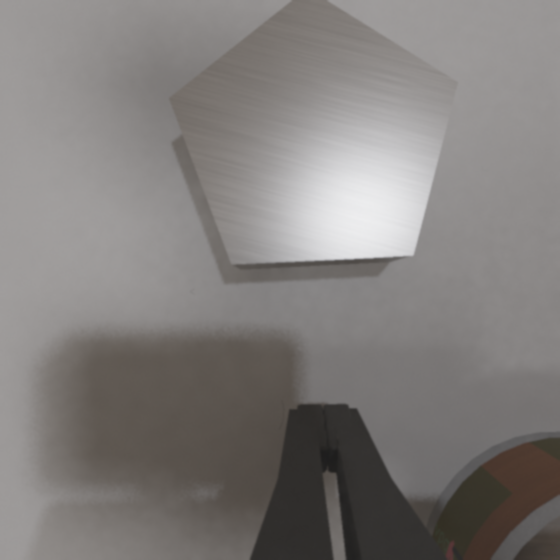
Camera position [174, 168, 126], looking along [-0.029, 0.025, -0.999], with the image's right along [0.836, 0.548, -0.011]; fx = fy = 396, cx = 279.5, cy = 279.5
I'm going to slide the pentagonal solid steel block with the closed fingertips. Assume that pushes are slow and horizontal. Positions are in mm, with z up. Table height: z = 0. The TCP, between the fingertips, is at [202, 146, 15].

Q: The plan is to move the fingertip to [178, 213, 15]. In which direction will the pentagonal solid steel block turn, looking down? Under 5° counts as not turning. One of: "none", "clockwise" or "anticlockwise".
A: anticlockwise

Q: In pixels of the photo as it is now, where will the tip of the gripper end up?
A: [382, 165]

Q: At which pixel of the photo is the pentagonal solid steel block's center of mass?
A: [312, 151]

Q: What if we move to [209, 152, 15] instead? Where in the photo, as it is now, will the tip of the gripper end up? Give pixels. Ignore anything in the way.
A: [356, 409]

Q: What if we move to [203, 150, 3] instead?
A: [329, 395]

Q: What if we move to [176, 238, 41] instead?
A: [468, 29]
